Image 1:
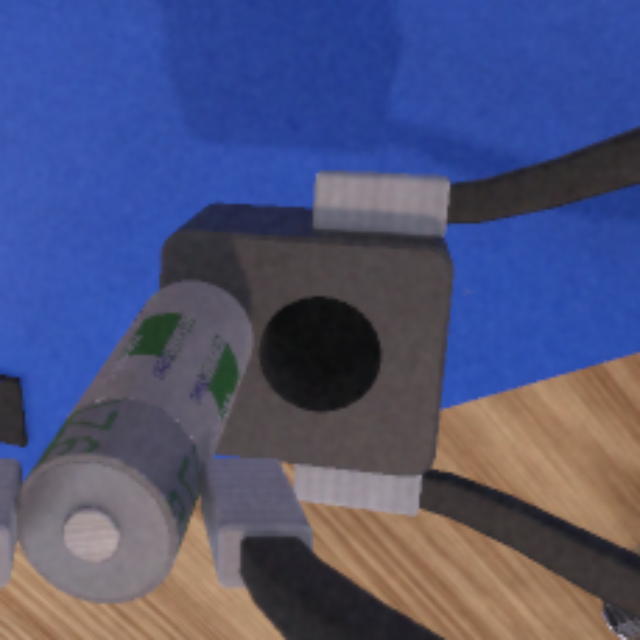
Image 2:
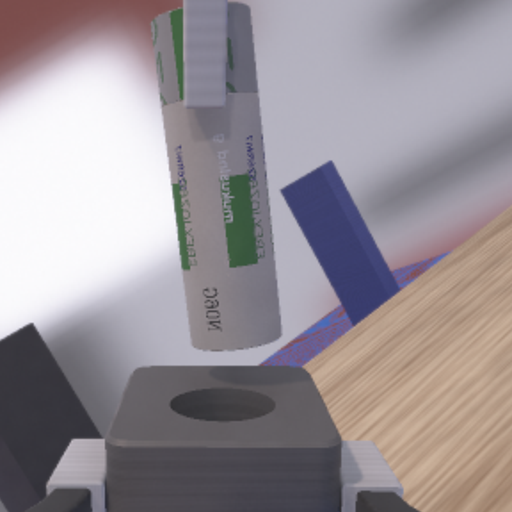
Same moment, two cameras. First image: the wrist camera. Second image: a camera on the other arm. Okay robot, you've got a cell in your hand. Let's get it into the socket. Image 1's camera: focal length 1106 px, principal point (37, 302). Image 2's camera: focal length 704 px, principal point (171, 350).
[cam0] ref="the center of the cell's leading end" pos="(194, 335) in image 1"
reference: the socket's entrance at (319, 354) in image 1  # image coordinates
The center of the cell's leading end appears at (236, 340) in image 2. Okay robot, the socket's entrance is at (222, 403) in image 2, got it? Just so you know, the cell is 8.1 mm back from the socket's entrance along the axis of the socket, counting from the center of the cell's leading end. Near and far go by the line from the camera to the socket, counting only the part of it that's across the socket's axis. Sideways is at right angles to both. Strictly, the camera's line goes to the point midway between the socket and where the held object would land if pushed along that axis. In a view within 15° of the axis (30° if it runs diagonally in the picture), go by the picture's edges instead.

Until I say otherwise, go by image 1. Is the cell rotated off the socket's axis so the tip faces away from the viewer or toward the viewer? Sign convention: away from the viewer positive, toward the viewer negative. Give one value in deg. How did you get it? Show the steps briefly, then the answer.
If it were straight, the cell would be seen about 16° from end-on
It's seen about 23° from end-on
Its back end leans 23 - 16 = 7° away from the viewer, so its tip points toward the viewer
Answer: -7

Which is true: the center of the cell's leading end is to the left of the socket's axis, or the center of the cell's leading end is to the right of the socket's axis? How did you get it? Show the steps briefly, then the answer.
Tip at (194, 335), socket at (319, 354)
Gap along the axis ≈ 8.1 mm
Pushed straight in, it lands at (201, 325)
Its miss has a component of 119.5 px to the left
Scale that way ≈ 5.54 px/mm
Offset = 119.5 / 5.54 = 21.6 mm
Answer: Left

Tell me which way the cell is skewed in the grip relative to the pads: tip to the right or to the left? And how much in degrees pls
15 degrees right
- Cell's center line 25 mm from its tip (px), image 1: (166, 389)
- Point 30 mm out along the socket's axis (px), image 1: (308, 402)
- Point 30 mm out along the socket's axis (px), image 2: (222, 256)
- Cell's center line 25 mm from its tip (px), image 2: (224, 231)
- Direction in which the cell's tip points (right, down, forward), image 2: [0.13, 0.97, 0.22]
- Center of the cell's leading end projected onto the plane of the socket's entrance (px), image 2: (236, 374)
